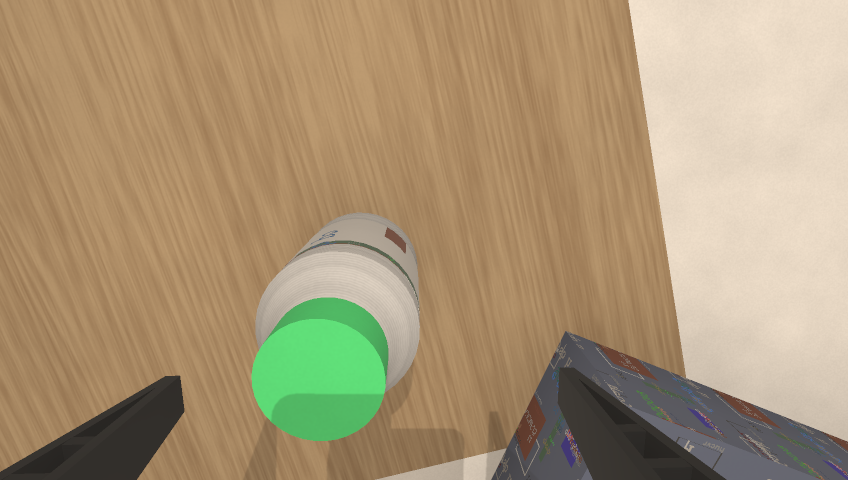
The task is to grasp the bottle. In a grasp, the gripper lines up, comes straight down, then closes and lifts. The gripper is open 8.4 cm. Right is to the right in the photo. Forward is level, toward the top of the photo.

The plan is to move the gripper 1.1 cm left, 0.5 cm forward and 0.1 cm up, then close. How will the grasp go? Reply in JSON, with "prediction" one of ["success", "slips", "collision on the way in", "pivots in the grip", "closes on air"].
{"prediction": "success"}

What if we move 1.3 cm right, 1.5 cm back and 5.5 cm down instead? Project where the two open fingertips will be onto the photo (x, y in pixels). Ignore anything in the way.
[300, 351] and [548, 346]

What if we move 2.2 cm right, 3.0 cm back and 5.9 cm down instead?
[331, 383] and [567, 378]
